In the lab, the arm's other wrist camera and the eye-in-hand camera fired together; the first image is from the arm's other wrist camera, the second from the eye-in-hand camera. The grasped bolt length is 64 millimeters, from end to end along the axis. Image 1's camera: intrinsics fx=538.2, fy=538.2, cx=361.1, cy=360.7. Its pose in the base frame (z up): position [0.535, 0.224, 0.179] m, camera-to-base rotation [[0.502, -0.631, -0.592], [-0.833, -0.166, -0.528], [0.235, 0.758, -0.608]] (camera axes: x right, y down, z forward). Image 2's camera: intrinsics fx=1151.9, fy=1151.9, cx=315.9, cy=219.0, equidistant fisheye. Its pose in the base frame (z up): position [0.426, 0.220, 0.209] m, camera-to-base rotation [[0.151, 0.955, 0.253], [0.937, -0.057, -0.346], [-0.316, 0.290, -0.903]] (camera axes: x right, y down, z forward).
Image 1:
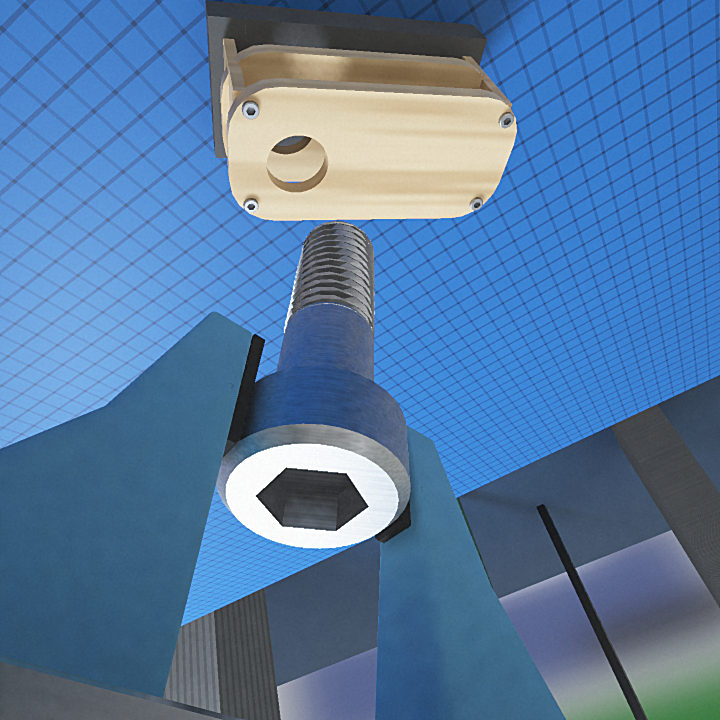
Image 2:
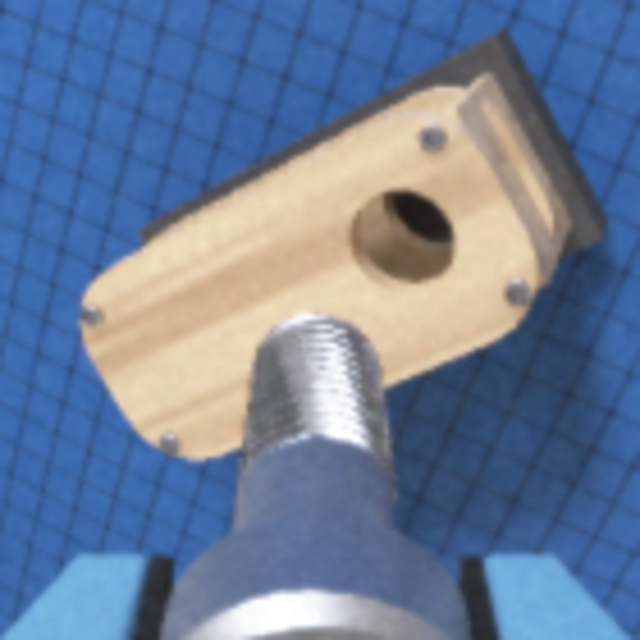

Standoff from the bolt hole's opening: 40.3 mm
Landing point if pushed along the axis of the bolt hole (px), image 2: (400, 263)
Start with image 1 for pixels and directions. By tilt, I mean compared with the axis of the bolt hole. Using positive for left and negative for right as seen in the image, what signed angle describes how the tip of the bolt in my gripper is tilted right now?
-12°
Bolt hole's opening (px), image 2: (402, 242)
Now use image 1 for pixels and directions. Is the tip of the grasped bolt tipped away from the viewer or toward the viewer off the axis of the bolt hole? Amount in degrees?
14° away
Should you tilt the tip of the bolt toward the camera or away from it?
toward
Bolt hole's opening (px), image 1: (297, 165)
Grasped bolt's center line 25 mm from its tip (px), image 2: (316, 474)
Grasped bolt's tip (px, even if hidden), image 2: (316, 371)
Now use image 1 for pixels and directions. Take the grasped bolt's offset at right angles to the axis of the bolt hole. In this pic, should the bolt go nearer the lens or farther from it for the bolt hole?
Farther
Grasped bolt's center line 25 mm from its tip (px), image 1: (331, 319)
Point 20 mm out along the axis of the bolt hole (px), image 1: (311, 209)
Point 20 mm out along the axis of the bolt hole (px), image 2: (365, 287)
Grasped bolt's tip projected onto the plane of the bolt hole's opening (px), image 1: (306, 155)
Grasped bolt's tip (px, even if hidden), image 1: (338, 252)
